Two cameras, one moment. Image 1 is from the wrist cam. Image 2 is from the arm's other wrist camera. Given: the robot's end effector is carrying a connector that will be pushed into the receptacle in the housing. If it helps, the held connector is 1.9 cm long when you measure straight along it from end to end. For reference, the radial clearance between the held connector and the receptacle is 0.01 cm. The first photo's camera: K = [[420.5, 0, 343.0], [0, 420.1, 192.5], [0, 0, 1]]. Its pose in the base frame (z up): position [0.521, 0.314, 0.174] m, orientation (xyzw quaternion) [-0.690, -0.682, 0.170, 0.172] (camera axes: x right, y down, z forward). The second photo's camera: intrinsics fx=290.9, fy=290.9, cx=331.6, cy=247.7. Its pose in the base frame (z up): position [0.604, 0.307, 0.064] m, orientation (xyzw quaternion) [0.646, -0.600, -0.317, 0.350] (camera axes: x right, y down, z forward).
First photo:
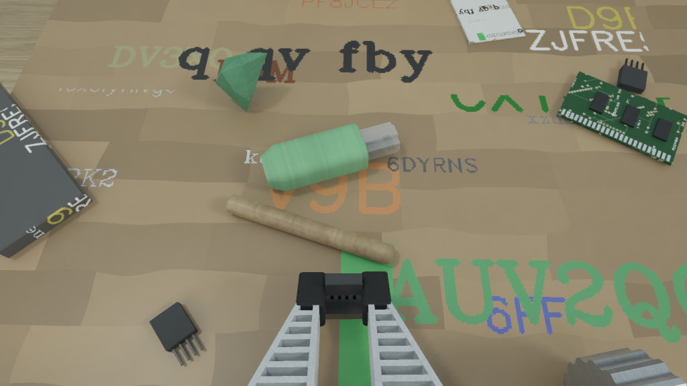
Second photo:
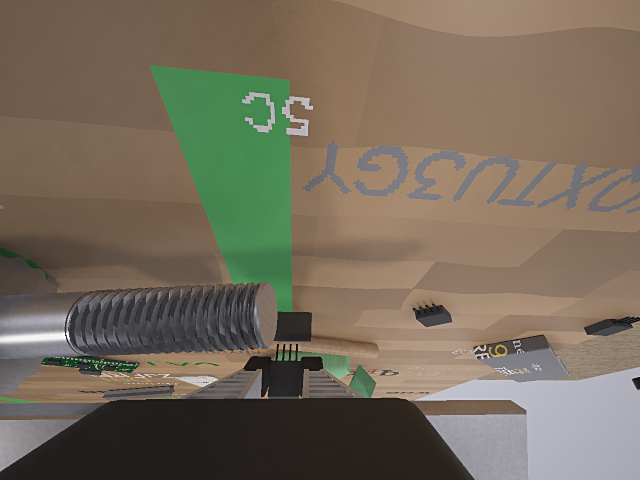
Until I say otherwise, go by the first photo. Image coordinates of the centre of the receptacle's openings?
[343, 297]

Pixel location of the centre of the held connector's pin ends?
[343, 295]

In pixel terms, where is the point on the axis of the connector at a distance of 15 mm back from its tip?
[343, 282]

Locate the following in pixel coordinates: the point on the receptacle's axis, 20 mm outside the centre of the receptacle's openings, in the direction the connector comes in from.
[343, 281]

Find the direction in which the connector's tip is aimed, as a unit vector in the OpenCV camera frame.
[-0.01, 0.47, 0.88]

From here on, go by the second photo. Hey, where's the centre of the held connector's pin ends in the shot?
[287, 344]

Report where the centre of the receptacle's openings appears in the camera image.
[288, 337]

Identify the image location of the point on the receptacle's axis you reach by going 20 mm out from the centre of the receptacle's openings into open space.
[284, 391]

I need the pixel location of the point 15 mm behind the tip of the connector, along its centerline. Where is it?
[284, 385]

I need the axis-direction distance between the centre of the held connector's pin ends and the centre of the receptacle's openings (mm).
2.7 mm

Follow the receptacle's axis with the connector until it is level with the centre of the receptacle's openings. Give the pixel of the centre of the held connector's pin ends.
[288, 337]

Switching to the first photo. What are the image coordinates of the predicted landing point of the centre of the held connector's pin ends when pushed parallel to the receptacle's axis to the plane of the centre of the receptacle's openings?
[343, 297]

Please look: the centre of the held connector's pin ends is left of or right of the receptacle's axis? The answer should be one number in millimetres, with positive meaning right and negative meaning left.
0.0
